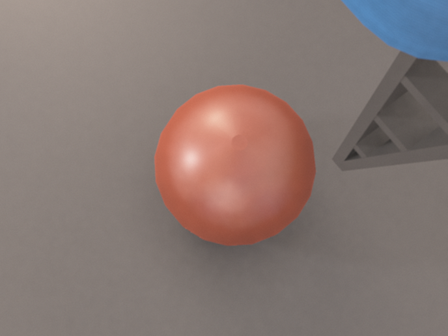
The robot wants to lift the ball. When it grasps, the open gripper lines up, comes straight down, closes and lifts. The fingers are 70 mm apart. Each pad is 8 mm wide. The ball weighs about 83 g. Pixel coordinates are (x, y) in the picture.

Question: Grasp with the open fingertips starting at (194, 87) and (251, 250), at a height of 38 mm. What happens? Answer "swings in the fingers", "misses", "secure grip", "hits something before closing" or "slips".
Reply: secure grip
